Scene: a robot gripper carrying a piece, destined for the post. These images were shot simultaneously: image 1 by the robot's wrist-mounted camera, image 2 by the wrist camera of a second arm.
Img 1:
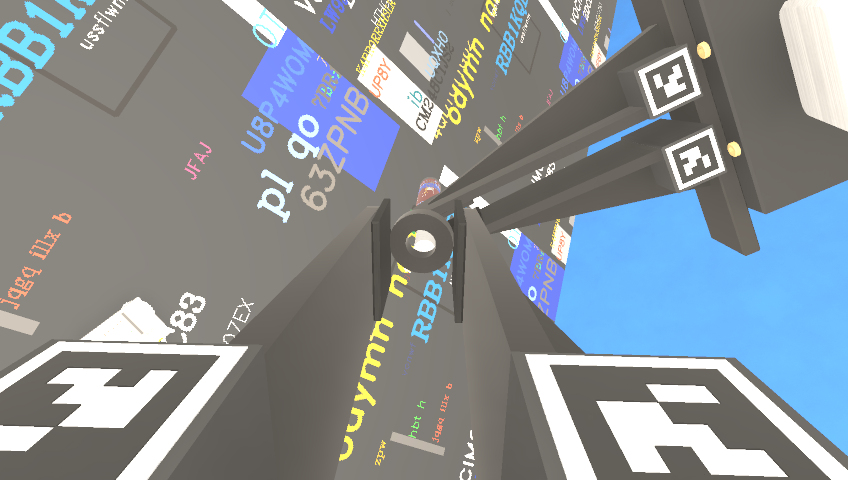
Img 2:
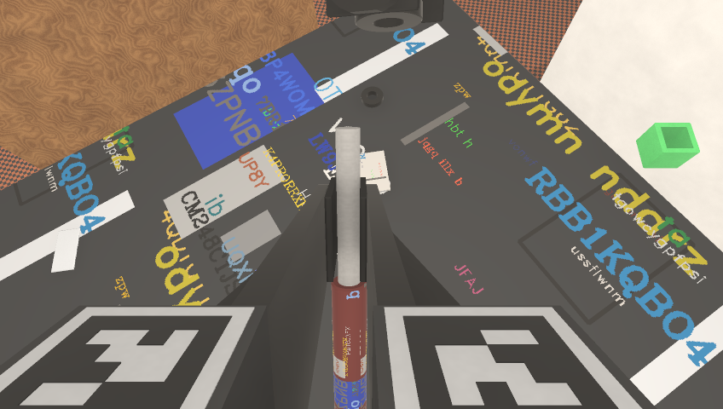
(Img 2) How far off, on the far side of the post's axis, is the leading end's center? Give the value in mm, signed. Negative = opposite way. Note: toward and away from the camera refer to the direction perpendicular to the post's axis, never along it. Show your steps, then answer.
Img 2: leading end at (388, 22), post at (347, 127)
Img 1: leading end at (422, 238), post at (424, 250)
Let g be the gap along the axis, d the offset away from img 2's camera, and s the offset to the right in img 2
s ≈ 11.0 mm
In img 2 it looks 26.2 mm out along the axis: 0.99 g + 0.1 d = 26.2
In img 1 it looks -0.7 mm across the axis (right is positive): -0.86 d - 0.51 s = -0.7
Solving: g = 27.0 mm, d = -5.7 mm
Answer: -5.7

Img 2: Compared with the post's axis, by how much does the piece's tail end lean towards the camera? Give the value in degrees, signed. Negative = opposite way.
-8

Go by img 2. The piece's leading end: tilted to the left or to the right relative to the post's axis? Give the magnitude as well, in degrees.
right, 2 degrees

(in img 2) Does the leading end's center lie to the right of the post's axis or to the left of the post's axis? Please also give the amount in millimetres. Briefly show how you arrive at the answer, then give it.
Leading end at (388, 22), post at (347, 127)
Gap along the axis ≈ 27.0 mm
Pushed straight on, it lands at (386, 130)
Its miss has a component of 38.8 px to the right
Scale that way ≈ 3.54 px/mm
Offset = 38.8 / 3.54 = 11.0 mm
Answer: right, 11.0 mm

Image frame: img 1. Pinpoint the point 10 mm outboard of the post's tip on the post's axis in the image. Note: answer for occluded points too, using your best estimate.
(423, 260)

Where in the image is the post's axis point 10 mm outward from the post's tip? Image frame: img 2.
(347, 92)

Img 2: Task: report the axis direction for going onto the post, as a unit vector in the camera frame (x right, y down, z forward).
[0.00, 0.95, 0.30]

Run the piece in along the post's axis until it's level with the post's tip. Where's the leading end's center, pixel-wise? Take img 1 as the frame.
(425, 214)
